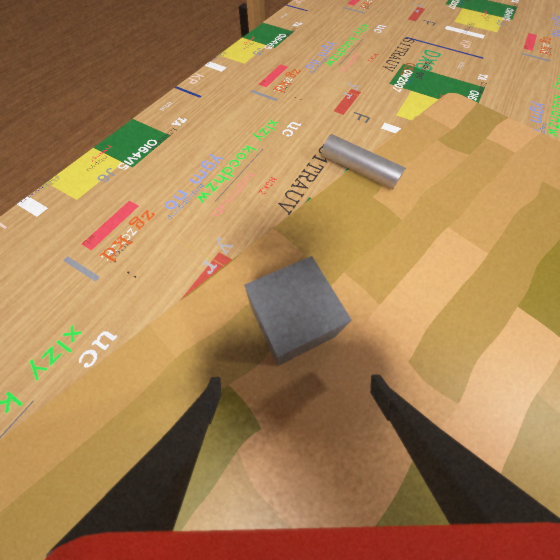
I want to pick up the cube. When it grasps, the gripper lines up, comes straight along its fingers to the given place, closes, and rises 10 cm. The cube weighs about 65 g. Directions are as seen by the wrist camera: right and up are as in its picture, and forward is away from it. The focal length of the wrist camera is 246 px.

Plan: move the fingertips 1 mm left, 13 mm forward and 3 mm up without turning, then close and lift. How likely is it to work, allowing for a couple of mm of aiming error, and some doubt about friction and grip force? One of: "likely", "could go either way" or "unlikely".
unlikely
